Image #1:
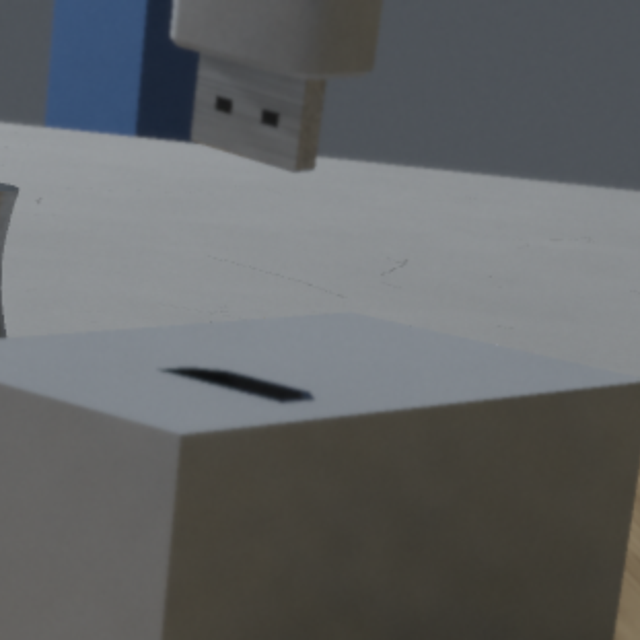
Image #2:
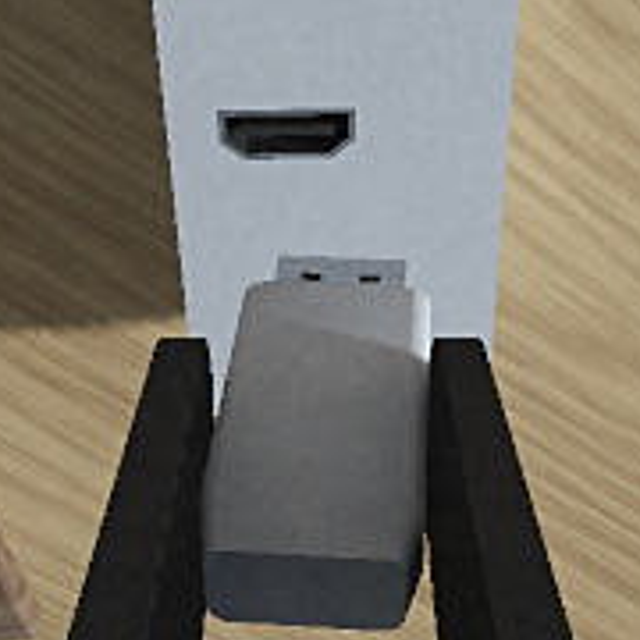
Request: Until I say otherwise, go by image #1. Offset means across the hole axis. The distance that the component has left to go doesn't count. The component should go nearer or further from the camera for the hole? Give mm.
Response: Nearer, 8 mm.
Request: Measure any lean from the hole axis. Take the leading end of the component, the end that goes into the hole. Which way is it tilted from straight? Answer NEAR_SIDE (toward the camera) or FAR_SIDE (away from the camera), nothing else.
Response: FAR_SIDE
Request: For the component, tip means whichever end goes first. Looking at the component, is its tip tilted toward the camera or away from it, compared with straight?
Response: away
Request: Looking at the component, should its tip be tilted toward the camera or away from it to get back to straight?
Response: toward
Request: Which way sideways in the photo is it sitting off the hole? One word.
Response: left
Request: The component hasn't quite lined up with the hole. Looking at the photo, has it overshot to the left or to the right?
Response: It has overshot to the left.
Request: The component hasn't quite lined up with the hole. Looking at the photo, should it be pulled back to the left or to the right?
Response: It should be pulled back to the right.
